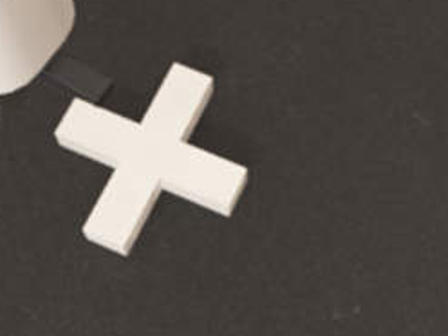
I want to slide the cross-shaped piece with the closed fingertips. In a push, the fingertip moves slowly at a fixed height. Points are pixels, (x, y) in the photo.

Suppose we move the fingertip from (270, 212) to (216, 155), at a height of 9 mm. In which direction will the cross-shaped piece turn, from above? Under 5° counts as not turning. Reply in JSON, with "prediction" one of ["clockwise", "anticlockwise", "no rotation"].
{"prediction": "anticlockwise"}
